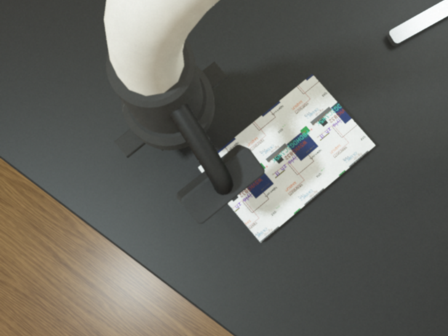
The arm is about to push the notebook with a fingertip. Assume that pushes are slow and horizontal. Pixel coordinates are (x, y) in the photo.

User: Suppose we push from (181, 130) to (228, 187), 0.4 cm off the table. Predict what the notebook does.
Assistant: It slides, and turns counterclockwise by about 20° (seen from above).

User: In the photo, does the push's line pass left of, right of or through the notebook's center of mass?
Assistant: Left of it

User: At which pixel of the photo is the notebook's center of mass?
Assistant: (286, 157)

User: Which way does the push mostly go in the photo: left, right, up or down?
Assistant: down
